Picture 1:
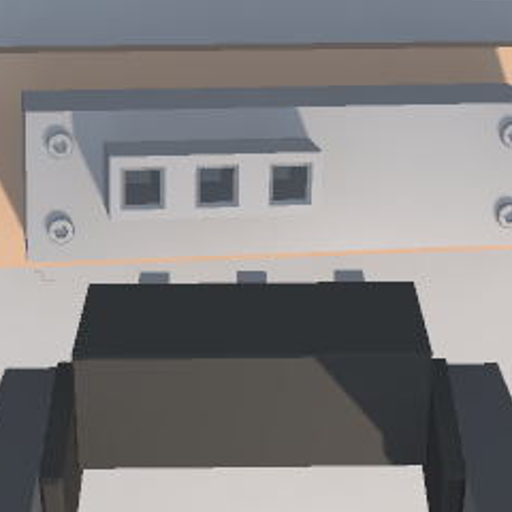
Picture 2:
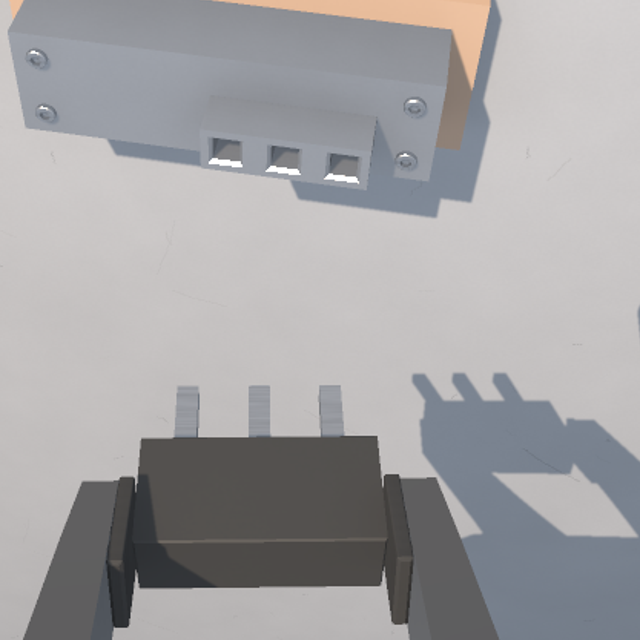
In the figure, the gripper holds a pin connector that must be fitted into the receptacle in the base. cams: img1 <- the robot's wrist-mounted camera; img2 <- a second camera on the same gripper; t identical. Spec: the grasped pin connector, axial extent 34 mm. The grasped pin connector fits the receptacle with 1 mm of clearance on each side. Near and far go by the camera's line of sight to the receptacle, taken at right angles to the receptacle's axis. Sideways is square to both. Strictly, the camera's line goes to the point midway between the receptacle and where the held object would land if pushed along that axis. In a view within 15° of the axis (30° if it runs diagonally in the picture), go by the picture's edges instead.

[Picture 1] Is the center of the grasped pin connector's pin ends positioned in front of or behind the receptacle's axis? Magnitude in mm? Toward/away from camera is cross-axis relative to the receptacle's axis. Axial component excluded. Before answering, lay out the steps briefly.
Picture 1: leading end at (251, 284), receptacle at (217, 186)
Picture 2: leading end at (259, 392), receptacle at (284, 160)
Let g be the gap along the axis, d the offset away from picture 1's camera, and s the offset to the right in picture 1
s ≈ -3.0 mm
In picture 1 it looks 12.6 mm out along the axis: 0.29 g + 0.96 d + 0.02 s = 12.6
In picture 2 it looks 39.1 mm out along the axis: 0.68 g - 0.57 d + 0.45 s = 39.1
Solving: g = 56.3 mm, d = -3.8 mm
Final answer: in front, 3.8 mm
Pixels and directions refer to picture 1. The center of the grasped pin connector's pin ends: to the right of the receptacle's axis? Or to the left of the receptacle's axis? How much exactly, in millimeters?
left, 3.0 mm
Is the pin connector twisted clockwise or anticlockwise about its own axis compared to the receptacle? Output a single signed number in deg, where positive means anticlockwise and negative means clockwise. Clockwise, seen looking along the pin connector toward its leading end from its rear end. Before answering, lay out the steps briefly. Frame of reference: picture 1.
Across its leading end, its midline runs from (140, 285) to (362, 283)
Matched to the receptacle, that would run from (140, 282) to (362, 286)
So it's rolled about 2° anticlockwise
Final answer: 2
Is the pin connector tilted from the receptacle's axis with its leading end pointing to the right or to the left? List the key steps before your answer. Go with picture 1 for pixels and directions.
Leading end at (251, 284)
30 mm back along its center line: (252, 396)
If it were straight, that would be at (301, 371)
The difference has a component of 55.2 px to the left
At about 9.49 px/mm, that's 55.2 / 9.49 = 5.8 mm
Its rear end leans asin(5.8 / 30) = 11° that way, so its leading end points to the right
Final answer: right
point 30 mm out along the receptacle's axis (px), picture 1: (250, 237)
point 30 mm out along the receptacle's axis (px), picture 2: (259, 269)
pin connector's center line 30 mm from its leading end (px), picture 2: (260, 543)
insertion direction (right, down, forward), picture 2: [0.16, -0.76, 0.63]
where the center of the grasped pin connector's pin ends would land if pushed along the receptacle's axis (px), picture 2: (305, 169)
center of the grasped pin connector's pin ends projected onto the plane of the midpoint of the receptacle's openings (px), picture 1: (189, 176)
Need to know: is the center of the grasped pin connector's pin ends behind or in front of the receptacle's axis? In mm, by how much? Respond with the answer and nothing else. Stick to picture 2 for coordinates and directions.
behind, 1.2 mm
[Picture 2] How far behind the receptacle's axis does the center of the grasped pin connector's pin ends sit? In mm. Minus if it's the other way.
1.2
